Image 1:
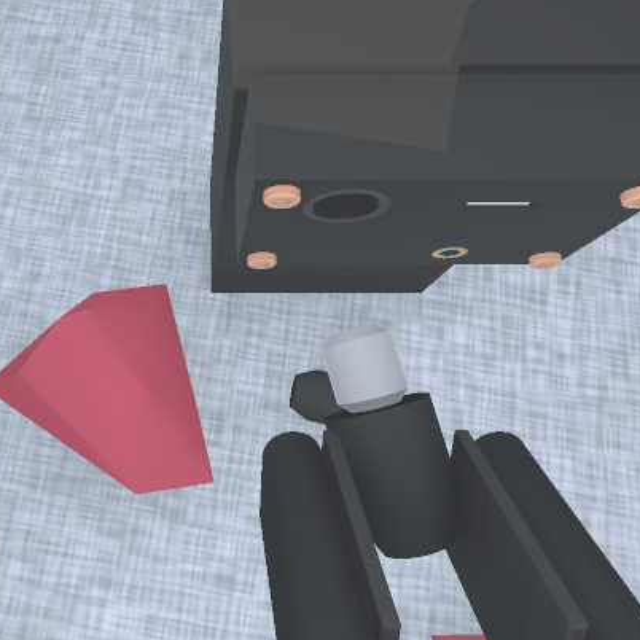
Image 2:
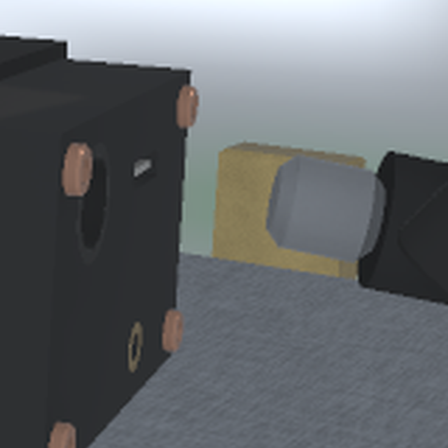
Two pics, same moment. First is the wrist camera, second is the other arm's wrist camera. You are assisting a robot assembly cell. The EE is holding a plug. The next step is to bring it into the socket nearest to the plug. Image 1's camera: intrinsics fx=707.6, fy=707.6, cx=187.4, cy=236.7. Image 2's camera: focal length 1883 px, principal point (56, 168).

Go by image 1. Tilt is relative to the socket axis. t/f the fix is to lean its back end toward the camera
true
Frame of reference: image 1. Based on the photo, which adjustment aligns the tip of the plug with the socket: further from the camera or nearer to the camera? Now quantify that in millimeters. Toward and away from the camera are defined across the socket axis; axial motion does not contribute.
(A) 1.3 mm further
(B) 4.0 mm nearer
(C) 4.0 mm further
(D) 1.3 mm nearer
C
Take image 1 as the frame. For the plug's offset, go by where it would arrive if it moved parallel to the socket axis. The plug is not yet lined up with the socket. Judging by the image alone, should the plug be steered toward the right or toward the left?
Toward the right
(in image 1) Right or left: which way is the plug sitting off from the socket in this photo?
left
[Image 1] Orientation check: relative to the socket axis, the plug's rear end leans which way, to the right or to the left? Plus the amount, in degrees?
Right, 12.2 degrees
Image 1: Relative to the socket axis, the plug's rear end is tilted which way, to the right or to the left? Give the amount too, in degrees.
Right, 12.2 degrees
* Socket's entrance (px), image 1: (345, 206)
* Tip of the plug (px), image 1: (352, 328)
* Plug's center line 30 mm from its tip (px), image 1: (404, 498)
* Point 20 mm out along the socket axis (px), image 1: (354, 305)
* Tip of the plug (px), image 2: (273, 198)
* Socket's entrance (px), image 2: (94, 203)
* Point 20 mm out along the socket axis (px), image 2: (236, 219)
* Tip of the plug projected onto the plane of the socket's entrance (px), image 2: (93, 179)
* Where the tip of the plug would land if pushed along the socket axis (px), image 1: (341, 199)
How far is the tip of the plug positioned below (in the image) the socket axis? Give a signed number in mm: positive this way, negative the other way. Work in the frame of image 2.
-3.4
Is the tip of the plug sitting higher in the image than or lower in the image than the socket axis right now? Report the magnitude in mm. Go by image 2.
Higher, 3.4 mm
